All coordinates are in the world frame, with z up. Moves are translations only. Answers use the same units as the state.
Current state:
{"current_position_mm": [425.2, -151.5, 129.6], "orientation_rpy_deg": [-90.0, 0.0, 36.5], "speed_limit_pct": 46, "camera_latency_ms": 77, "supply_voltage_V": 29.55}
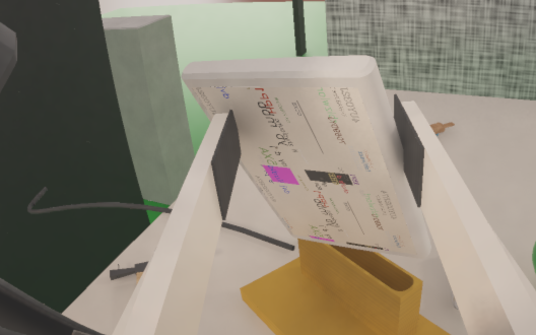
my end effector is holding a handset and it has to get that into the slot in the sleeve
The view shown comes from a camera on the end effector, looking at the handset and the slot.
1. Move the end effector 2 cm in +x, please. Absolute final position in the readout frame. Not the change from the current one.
[445.2, -151.5, 129.6]
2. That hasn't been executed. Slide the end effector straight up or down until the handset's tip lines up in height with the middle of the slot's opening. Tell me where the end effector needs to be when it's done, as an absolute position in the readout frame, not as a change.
[425.2, -151.5, 117.7]
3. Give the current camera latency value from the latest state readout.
77 ms
